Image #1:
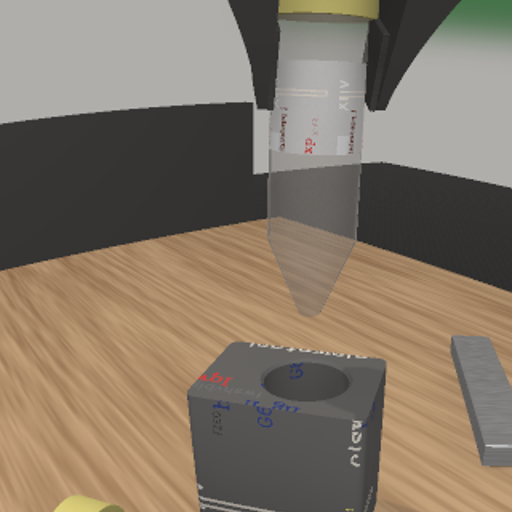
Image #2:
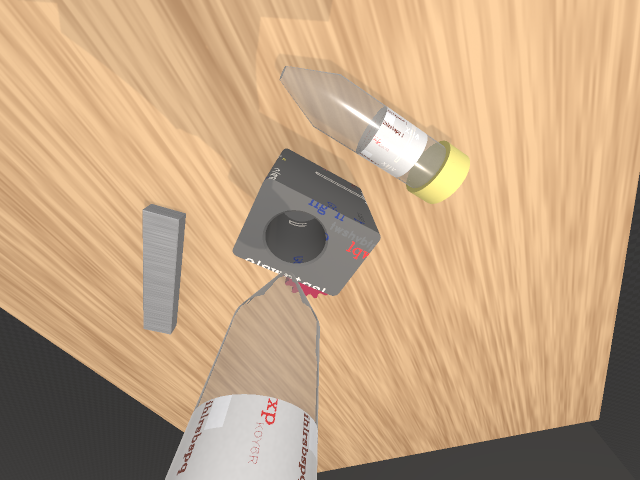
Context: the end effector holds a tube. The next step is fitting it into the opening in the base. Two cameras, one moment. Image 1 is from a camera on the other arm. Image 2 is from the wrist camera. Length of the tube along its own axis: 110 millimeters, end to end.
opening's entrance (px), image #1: (306, 378)
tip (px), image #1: (309, 312)
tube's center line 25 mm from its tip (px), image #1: (311, 240)
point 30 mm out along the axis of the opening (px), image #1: (307, 295)
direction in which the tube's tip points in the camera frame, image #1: [-0.05, 0.91, 0.41]
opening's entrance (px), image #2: (295, 240)
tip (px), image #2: (286, 277)
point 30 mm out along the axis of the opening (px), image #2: (288, 280)
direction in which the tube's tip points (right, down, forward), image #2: [0.02, -0.48, 0.88]
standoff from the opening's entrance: 22.0 mm
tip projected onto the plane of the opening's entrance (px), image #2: (291, 249)
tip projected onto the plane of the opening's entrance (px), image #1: (308, 371)
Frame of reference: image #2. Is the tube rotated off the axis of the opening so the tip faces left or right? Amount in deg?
1° right
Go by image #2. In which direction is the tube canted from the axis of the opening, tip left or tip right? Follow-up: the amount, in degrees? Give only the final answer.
1° right
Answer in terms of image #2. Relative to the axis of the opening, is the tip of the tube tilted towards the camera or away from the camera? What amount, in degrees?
1° away
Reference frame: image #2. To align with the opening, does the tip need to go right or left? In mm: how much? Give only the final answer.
1.1 mm right
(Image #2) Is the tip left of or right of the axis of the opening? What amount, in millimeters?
1.1 mm left
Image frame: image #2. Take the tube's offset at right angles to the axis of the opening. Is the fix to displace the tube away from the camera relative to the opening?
No
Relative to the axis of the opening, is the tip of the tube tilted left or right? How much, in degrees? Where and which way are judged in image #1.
1° left
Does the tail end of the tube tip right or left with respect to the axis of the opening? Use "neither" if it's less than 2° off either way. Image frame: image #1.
neither
